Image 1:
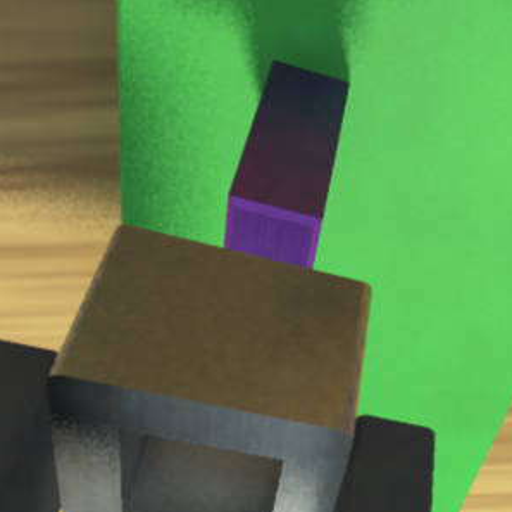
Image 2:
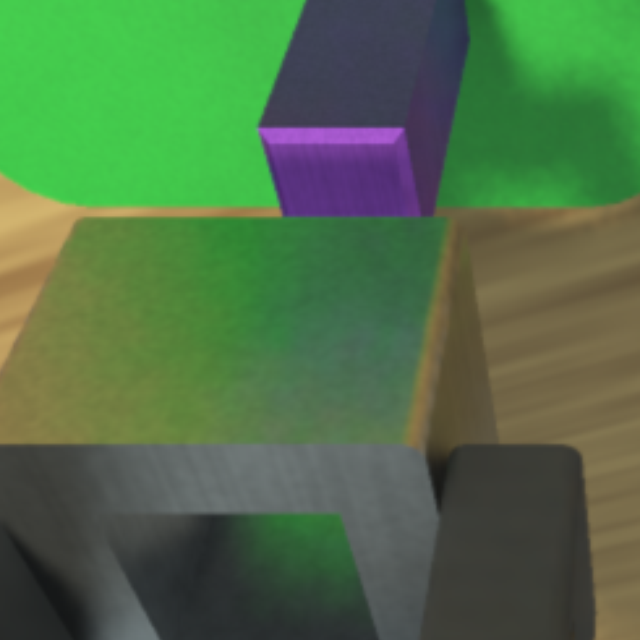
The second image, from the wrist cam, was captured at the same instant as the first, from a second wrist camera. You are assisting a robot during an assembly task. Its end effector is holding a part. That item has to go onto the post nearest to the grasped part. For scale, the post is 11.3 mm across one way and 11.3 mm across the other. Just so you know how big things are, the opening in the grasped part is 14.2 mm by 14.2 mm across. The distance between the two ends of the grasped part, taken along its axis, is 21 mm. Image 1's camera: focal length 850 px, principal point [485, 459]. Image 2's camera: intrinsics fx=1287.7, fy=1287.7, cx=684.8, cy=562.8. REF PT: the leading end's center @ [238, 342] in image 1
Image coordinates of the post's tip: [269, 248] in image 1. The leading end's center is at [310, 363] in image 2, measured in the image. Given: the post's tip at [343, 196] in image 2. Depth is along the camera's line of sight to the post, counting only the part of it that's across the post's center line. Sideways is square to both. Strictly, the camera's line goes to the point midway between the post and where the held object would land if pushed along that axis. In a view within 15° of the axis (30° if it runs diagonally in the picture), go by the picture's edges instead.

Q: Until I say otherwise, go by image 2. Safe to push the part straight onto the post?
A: Yes. It's lined up and straight, so slide it straight on.
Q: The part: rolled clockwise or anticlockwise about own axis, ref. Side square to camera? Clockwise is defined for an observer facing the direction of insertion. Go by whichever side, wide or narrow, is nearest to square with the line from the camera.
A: Anticlockwise
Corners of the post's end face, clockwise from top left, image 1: [233, 206], [313, 227], [302, 286], [227, 269]
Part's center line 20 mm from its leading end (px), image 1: [200, 486]
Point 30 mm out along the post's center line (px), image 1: [222, 428]
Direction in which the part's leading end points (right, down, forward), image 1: [0.00, -0.77, 0.64]
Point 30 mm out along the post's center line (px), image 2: [265, 469]
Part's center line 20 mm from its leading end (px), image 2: [250, 582]
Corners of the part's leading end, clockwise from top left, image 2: [68, 214], [464, 214], [506, 484], [186, 484]
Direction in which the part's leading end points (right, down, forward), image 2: [0.00, -0.77, 0.64]
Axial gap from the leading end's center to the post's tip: 18 mm
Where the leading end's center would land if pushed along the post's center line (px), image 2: [353, 209]
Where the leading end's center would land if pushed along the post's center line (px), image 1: [266, 240]
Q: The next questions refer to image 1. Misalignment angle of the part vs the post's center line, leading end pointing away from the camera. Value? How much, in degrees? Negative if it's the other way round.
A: 0
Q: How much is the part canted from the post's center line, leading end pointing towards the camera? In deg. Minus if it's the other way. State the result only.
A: 0
